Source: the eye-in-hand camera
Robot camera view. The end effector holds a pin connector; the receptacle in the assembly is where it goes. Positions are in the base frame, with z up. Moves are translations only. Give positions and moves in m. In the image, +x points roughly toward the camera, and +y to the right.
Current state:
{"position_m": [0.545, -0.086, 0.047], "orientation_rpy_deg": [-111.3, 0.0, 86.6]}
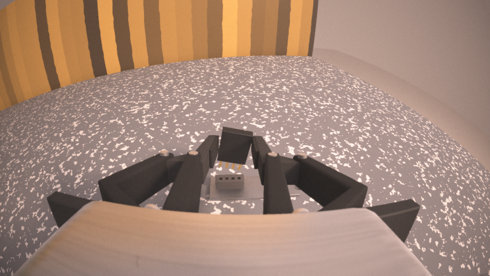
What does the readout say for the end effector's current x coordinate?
0.545
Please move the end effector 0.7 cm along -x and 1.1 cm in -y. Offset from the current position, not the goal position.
[-0.007, -0.011, 0.000]
